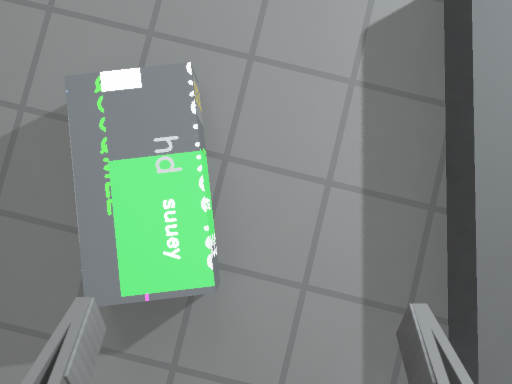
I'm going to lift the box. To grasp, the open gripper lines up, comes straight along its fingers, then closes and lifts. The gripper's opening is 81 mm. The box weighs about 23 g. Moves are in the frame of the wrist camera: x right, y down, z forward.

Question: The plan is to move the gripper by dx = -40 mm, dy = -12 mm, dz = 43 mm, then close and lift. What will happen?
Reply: It's held firmly, and lifts cleanly.
